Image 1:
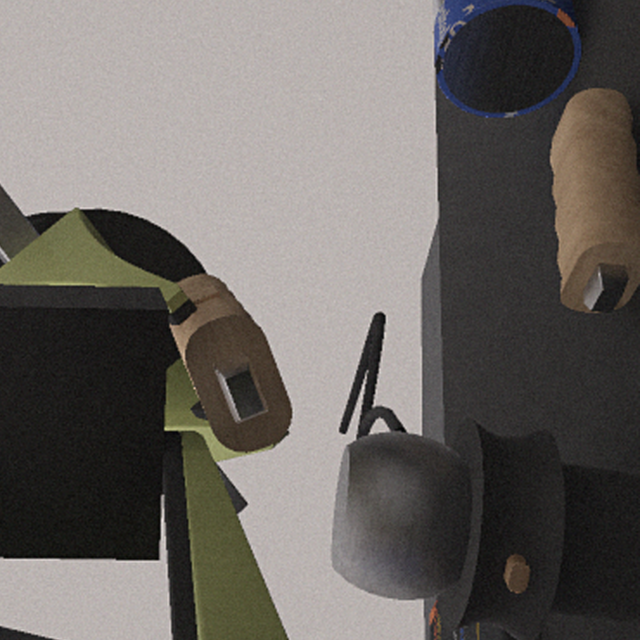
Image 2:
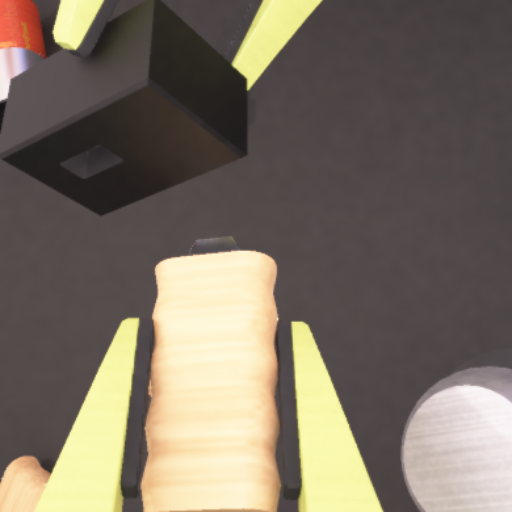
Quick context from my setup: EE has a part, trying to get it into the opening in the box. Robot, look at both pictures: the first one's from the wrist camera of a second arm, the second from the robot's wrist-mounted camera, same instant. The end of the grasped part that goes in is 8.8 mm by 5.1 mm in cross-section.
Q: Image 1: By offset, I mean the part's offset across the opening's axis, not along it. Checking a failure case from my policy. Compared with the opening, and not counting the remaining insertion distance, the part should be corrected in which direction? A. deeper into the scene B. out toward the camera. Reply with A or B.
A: B
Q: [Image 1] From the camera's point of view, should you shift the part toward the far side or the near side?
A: The near side
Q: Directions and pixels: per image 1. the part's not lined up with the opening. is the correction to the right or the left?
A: to the left
